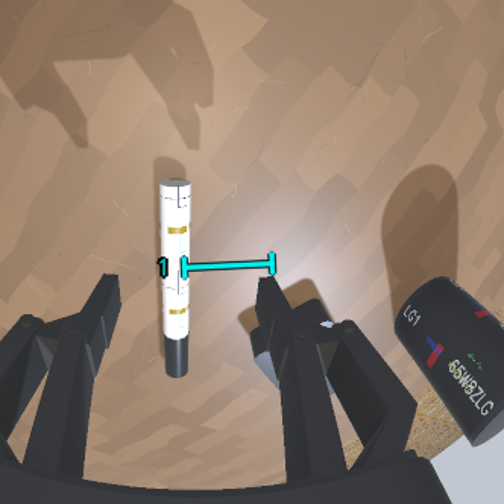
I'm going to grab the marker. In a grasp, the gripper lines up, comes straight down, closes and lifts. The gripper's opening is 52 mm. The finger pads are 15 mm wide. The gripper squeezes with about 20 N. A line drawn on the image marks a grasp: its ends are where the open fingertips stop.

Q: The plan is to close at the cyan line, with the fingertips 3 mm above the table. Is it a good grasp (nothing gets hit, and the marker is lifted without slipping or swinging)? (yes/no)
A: no
